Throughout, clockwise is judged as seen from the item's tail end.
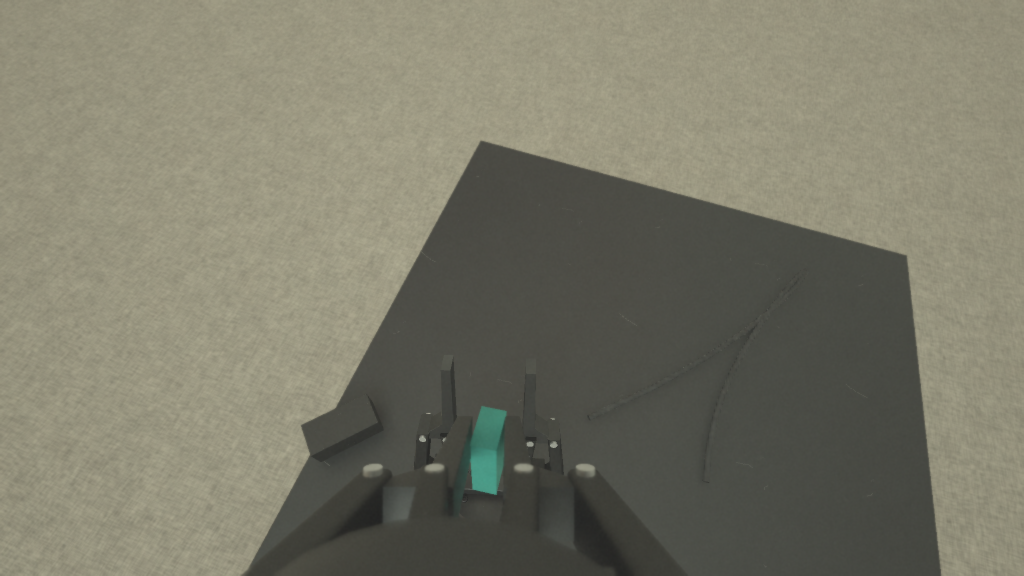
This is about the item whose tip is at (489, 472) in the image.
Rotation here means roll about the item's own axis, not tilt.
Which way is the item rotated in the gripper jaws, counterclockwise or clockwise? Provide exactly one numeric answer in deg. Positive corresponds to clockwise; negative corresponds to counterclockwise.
+13
